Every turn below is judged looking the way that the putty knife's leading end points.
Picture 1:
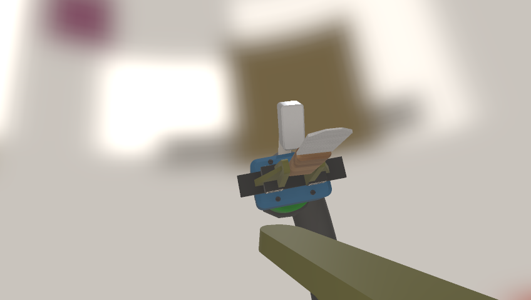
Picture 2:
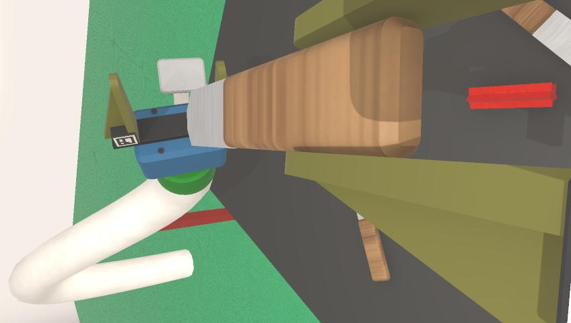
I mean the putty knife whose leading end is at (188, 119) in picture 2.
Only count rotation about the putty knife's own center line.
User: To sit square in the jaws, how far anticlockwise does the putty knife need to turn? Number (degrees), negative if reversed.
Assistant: -4

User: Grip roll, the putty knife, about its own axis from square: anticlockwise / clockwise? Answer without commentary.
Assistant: Anticlockwise
